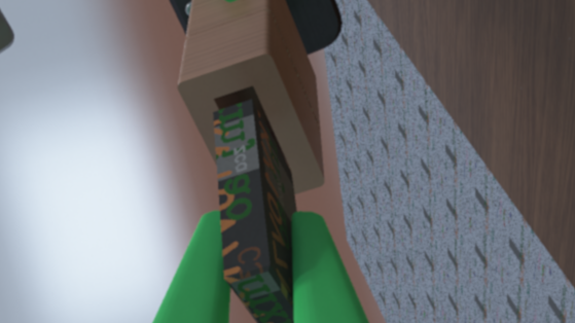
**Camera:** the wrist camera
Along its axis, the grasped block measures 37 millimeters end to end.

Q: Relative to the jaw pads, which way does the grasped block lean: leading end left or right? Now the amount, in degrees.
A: 5° left

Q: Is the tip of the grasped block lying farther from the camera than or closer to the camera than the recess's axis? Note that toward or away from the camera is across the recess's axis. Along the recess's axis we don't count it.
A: Closer

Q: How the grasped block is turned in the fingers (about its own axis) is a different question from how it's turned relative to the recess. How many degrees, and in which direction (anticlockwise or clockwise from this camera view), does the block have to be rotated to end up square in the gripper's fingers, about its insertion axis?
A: 21°, clockwise

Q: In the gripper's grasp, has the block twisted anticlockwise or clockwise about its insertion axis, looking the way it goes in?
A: Anticlockwise

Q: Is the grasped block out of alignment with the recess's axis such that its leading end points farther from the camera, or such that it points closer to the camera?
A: Closer

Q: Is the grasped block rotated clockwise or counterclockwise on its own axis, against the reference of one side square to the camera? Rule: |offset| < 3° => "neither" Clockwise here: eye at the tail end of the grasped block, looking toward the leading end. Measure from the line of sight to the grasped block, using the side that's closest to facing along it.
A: Counterclockwise

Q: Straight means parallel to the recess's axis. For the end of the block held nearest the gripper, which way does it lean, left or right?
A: right
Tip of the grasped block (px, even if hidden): (253, 141)
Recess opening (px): (253, 136)
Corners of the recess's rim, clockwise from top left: (213, 98), (253, 85), (292, 172), (254, 183)
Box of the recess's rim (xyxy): [213, 85, 292, 183]
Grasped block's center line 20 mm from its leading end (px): (262, 225)
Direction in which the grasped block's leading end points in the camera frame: [-0.12, -0.74, 0.67]
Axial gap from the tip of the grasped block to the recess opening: 11.9 mm
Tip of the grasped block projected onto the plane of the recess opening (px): (254, 107)
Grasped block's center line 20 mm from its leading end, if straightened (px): (251, 206)
